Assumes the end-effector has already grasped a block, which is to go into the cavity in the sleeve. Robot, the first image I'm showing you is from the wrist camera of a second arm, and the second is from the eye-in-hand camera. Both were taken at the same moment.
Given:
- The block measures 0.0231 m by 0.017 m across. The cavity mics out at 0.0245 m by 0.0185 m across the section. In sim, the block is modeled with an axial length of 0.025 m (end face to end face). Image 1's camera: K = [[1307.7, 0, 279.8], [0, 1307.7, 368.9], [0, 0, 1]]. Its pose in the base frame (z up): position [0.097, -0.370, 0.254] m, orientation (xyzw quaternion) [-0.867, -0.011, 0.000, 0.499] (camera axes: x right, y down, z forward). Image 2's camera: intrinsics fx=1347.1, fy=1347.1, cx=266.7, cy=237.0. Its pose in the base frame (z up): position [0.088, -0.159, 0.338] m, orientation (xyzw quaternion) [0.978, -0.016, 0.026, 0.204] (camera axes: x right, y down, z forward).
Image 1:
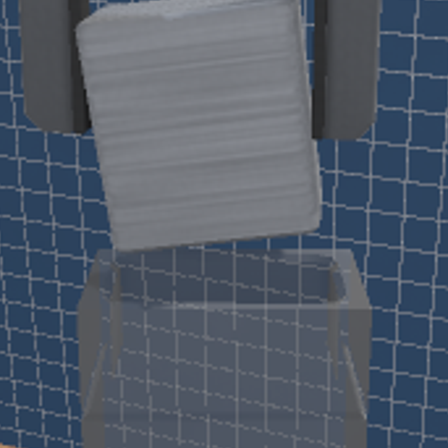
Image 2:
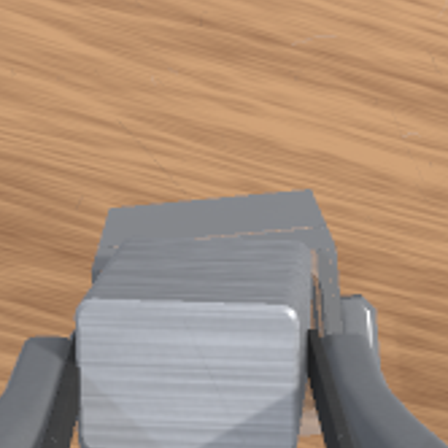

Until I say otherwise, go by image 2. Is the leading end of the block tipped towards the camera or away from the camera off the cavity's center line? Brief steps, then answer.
Leading end at (215, 305)
20 mm back along its center line: (192, 364)
If it were straight, that would be at (218, 358)
The difference has a component of 5.8 px away from the camera
At about 8.96 px/mm, that's 5.8 / 8.96 = 0.6 mm
Its back end leans asin(0.6 / 20) = 2° that way, so its leading end points towards the camera
Answer: towards

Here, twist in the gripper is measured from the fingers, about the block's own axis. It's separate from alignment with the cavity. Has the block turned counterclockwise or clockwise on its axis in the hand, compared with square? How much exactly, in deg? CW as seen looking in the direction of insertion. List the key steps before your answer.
Across its leading end, its midline runs from (125, 302) to (306, 308)
Square in the fingers, that would run from (125, 302) to (306, 308)
So it's rolled about 0°
Answer: 0°

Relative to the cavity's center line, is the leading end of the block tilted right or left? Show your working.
Leading end at (215, 305)
20 mm back along its center line: (192, 364)
If it were straight, that would be at (218, 358)
The difference has a component of 26.1 px left
At about 9.42 px/mm, that's 26.1 / 9.42 = 2.8 mm
Its back end leans asin(2.8 / 20) = 8° that way, so its leading end points right
Answer: right

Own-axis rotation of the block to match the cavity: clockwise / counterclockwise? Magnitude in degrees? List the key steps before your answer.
Across its leading end, its midline runs from (125, 302) to (306, 308)
Matched to the cavity, that would run from (125, 310) to (306, 300)
So it's rolled about 5° clockwise
Answer: 5° counterclockwise

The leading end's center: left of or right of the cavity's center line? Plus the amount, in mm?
0.6 mm left

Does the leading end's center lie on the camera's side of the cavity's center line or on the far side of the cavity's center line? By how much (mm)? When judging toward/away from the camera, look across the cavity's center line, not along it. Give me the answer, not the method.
7.4 mm to the camera's side

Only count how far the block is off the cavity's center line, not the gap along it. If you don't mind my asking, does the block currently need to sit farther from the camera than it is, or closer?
farther
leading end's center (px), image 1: (222, 223)
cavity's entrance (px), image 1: (225, 276)
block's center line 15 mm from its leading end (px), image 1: (203, 94)
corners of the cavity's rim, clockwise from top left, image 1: (120, 254), (328, 255), (342, 301), (107, 300)
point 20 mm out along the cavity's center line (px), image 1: (225, 94)
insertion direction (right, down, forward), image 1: [-0.01, 0.94, 0.34]
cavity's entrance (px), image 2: (223, 352)
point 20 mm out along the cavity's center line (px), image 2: (226, 409)
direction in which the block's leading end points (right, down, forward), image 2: [0.08, -0.27, 0.96]
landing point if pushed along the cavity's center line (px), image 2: (215, 296)
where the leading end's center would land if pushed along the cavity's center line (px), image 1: (222, 259)

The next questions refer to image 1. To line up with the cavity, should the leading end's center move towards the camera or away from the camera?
towards

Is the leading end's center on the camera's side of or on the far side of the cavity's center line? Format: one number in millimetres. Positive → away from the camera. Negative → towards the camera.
7.4
